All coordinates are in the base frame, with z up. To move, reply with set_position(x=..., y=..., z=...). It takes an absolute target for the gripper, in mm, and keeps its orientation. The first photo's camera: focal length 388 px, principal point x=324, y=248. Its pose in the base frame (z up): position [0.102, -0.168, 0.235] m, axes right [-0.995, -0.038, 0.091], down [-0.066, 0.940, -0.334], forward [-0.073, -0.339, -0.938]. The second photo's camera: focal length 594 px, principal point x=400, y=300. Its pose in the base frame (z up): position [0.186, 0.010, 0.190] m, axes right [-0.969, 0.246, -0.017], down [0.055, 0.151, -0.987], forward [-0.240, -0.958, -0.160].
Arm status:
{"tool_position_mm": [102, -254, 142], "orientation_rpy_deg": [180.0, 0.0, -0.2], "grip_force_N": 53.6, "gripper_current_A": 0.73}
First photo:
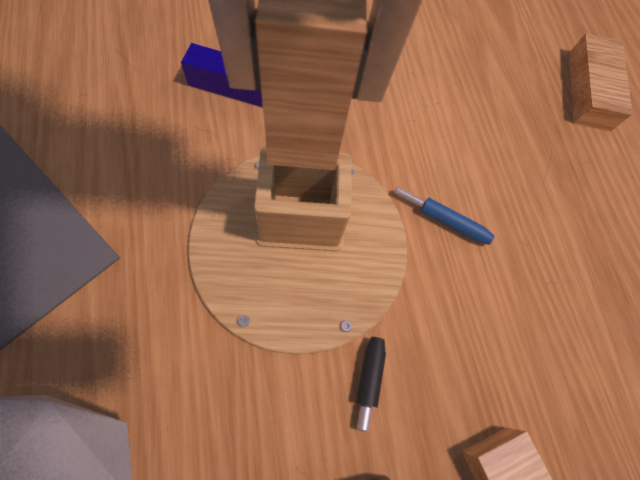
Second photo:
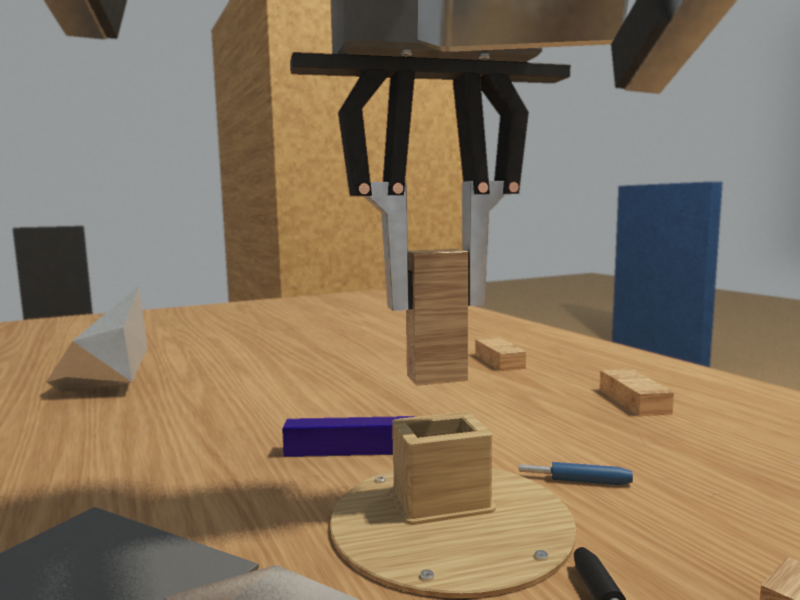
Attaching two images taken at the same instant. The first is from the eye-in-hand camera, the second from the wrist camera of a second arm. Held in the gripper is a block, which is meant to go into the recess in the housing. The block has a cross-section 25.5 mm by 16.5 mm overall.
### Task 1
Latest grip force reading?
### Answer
53.6 N

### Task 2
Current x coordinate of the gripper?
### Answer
102 mm

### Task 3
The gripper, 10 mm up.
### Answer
set_position(x=102, y=-254, z=152)
